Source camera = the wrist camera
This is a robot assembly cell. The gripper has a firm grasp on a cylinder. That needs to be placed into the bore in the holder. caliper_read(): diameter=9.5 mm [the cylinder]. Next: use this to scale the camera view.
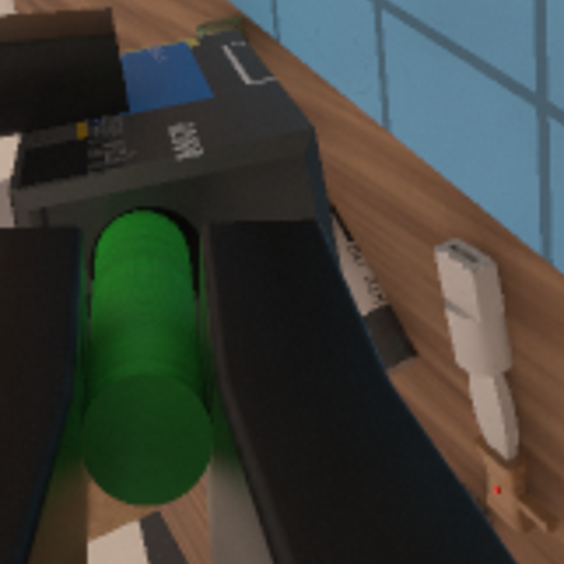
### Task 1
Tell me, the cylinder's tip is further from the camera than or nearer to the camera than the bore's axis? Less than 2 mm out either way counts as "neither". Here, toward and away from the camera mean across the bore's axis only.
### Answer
neither
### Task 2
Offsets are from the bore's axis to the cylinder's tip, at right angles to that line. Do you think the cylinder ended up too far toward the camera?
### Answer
Yes
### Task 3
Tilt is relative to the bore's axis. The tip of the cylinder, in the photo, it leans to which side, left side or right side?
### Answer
right
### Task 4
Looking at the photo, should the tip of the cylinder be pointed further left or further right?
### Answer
It should be pointed further left.
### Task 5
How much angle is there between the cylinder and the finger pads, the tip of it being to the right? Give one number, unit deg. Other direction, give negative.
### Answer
0
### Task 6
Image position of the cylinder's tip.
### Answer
(142, 258)
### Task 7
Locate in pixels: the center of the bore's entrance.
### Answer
(149, 265)
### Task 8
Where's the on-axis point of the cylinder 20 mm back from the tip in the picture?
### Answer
(144, 351)
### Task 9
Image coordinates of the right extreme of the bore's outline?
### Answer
(207, 255)
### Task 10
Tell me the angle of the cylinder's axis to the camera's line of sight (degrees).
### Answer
21°
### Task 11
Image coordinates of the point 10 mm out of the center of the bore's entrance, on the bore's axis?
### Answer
(155, 308)
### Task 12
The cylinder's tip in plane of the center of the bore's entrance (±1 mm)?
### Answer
Yes
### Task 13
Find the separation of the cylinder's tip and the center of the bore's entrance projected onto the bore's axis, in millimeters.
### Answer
0.4 mm
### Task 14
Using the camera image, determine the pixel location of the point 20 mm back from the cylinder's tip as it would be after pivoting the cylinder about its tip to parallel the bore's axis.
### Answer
(155, 352)
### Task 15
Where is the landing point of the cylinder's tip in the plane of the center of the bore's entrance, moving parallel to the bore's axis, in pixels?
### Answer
(141, 256)
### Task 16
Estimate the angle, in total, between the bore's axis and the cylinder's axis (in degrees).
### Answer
3°
